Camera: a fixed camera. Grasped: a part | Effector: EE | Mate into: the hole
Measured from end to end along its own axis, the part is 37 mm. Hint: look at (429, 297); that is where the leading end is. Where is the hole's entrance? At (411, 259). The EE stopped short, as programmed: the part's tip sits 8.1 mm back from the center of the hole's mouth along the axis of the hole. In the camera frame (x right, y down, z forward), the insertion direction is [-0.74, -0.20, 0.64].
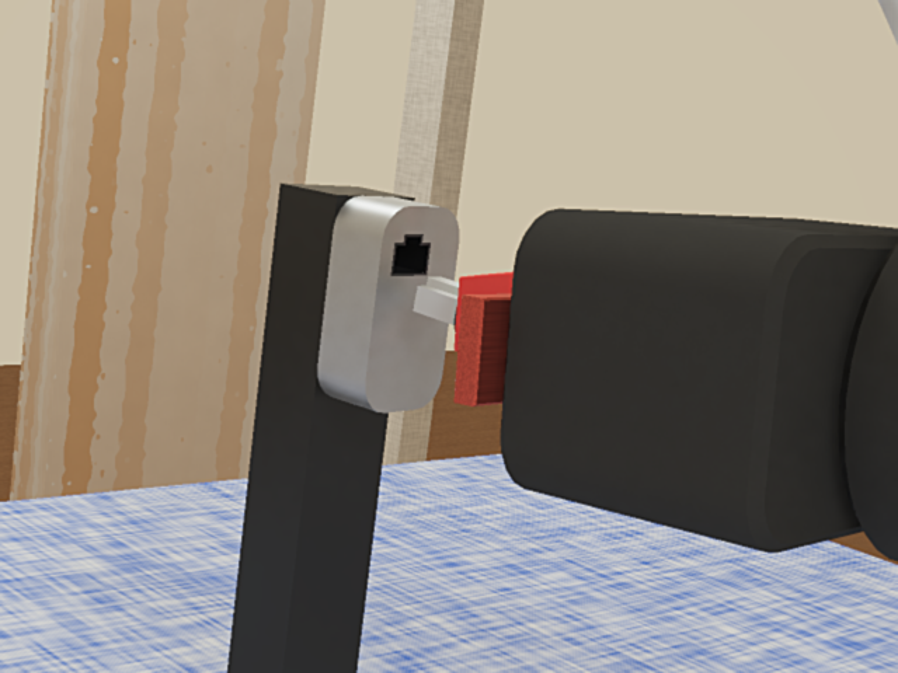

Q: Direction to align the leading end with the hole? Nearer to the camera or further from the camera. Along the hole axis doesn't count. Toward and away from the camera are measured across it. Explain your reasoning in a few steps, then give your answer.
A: Leading end at (429, 297), hole at (411, 259)
Gap along the axis ≈ 8.1 mm
Pushed straight in, it lands at (406, 291)
Its miss has a component of 3.4 px further from the camera
Scale that way ≈ 2.59 px/mm
Offset = 3.4 / 2.59 = 1.3 mm
So: Nearer

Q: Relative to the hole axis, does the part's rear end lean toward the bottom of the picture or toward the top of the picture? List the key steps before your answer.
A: Leading end at (429, 297)
10 mm back along its center line: (459, 307)
If it were straight, that would be at (458, 304)
The difference has a component of 2.6 px toward the bottom of the picture
At about 3.97 px/mm, that's 2.6 / 3.97 = 0.7 mm
Its rear end leans asin(0.7 / 10) = 4° that way, so its leading end points toward the top of the picture
So: Down

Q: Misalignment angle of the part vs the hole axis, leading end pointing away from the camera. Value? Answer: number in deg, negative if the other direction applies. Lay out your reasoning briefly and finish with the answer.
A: If it were straight, the part would be seen about 49° from end-on
It's seen about 52° from end-on
Its rear end leans 52 - 49 = 3° further from the camera, so its leading end points nearer to the camera
So: -3
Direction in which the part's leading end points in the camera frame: [-0.75, -0.27, 0.60]
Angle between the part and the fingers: 9°
